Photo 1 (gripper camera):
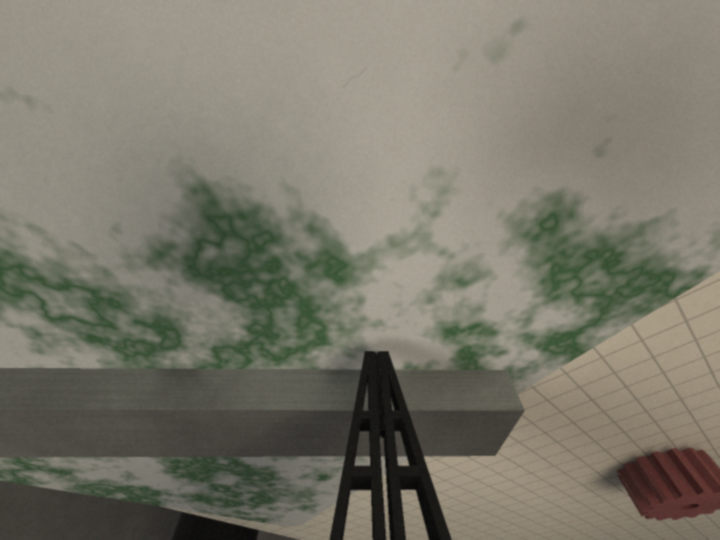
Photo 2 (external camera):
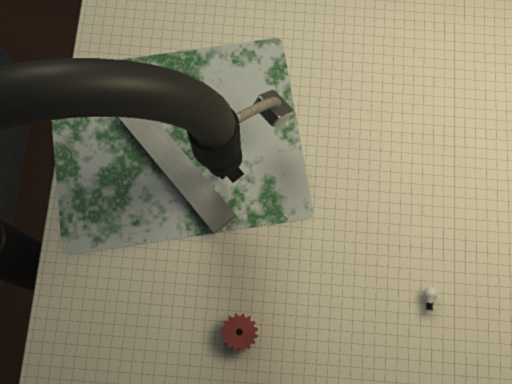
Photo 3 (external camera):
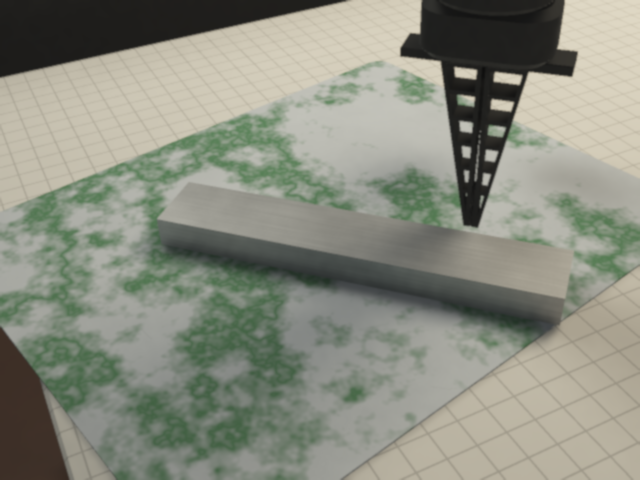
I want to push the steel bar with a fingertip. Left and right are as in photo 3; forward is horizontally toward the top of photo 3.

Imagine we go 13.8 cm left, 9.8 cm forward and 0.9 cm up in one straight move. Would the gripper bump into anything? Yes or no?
No
